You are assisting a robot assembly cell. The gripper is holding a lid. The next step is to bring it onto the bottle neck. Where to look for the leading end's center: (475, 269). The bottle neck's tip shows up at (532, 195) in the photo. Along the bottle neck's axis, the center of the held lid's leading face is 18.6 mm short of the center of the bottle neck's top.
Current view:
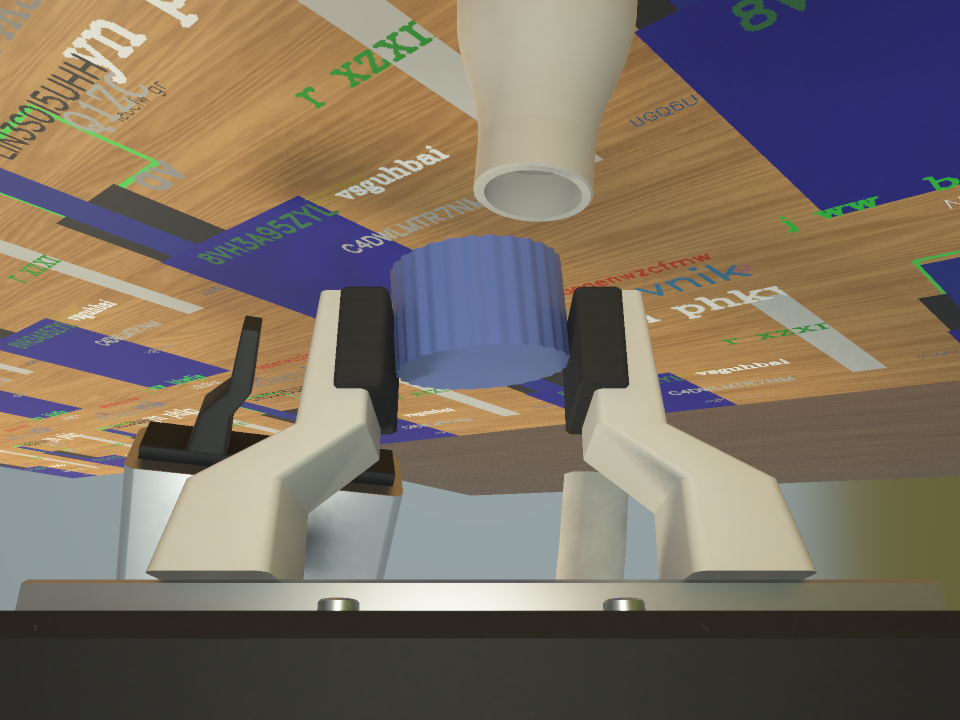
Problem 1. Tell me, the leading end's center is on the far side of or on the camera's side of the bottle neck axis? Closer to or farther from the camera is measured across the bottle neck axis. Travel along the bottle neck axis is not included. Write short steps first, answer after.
Leading end at (475, 269), bottle neck at (532, 195)
Gap along the axis ≈ 18.6 mm
Pushed straight on, it lands at (484, 171)
Its miss has a component of 20.5 px towards the camera
Scale that way ≈ 2.78 px/mm
Offset = 20.5 / 2.78 = 7.4 mm
=> Camera's side

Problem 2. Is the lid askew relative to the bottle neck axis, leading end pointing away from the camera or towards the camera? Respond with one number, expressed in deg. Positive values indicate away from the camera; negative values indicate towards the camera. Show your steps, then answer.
If it were straight, the lid would be seen about 67° from end-on
It's seen about 69° from end-on
Its tail end leans 69 - 67 = 2° away from the camera, so its leading end points towards the camera
=> -2

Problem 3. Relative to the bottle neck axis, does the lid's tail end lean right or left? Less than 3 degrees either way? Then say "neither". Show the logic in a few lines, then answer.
Leading end at (475, 269)
10 mm back along its center line: (480, 326)
If it were straight, that would be at (470, 326)
The difference has a component of 9.7 px right
At about 6.09 px/mm, that's 9.7 / 6.09 = 1.6 mm
Its tail end leans asin(1.6 / 10) = 9° that way, so its leading end points left
=> Right

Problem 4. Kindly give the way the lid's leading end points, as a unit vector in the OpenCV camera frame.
[-0.08, -0.96, 0.26]

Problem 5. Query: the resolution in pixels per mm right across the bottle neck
5.5

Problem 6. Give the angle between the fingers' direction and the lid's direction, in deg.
10

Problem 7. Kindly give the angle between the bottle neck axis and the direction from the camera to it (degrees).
62

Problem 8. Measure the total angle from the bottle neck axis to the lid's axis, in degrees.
9
